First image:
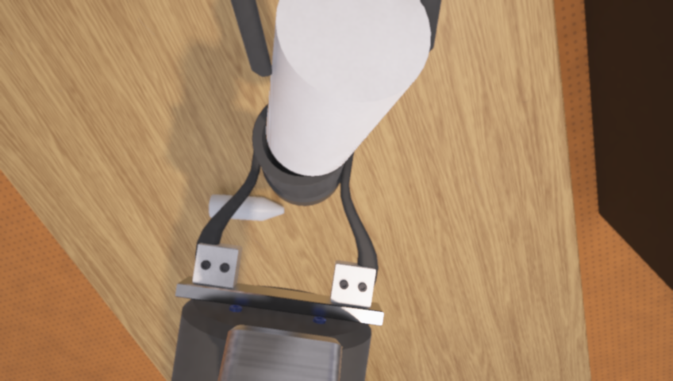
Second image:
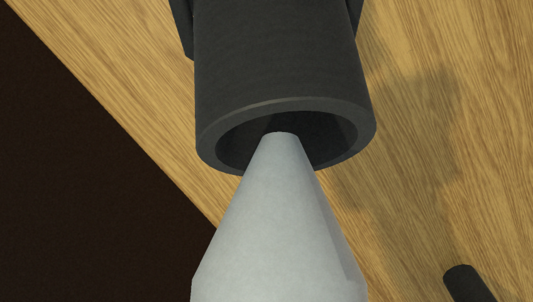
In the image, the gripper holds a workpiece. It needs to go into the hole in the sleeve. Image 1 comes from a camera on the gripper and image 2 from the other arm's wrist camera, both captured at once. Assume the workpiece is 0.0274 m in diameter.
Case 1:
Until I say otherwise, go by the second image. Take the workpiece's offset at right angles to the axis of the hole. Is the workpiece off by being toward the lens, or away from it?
Toward the lens, 5.5 mm.

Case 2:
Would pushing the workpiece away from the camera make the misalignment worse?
No

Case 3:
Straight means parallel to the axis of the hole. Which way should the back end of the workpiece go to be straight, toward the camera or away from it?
Toward the camera, by 3°.

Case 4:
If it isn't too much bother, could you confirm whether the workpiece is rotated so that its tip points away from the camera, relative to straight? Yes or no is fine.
No

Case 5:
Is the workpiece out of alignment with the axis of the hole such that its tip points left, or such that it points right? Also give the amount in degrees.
7° right
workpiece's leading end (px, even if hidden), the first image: (302, 152)
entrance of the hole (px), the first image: (301, 137)
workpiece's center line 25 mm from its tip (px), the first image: (311, 131)
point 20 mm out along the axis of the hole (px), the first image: (299, 122)
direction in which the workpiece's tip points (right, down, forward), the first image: [-0.18, 0.17, 0.97]
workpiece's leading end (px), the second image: (280, 139)
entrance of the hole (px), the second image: (286, 147)
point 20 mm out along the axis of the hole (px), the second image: (300, 250)
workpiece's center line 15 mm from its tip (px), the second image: (279, 221)
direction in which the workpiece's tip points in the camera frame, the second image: [0.02, -0.94, 0.35]
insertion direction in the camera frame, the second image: [-0.10, -0.91, 0.40]
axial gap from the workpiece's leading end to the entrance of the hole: 0.6 mm
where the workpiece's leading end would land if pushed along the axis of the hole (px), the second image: (279, 136)
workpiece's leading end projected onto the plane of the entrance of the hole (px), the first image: (302, 152)

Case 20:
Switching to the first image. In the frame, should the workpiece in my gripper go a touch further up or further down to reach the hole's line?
up
